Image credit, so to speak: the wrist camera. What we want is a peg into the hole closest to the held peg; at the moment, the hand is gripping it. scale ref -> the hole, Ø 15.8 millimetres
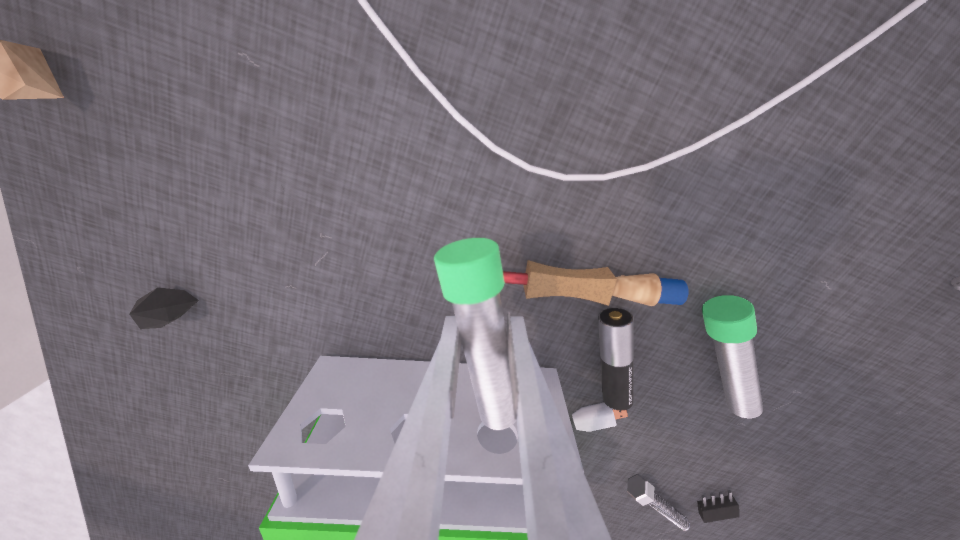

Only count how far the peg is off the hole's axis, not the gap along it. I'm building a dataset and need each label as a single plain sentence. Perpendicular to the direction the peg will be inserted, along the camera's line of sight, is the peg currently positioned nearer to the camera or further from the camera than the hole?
It is positioned nearer to the camera.
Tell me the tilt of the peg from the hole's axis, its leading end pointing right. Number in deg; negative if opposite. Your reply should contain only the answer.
13
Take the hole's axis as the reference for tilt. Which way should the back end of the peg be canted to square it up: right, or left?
It should be canted right.
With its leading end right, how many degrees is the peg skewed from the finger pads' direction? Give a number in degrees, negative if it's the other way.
10
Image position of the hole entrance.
[497, 434]
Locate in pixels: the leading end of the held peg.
[500, 415]
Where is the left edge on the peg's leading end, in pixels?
[486, 415]
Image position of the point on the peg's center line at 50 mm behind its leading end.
[475, 294]
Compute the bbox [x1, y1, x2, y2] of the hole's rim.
[477, 416, 517, 453]
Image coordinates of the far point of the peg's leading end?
[501, 404]
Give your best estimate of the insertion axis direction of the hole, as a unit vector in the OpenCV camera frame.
[-0.06, 0.90, 0.43]
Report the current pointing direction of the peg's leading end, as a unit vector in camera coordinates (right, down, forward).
[0.17, 0.90, 0.41]
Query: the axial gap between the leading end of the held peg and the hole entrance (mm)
16.3 mm
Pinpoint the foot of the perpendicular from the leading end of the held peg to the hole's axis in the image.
[500, 404]
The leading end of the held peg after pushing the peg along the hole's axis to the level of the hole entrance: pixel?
[496, 446]
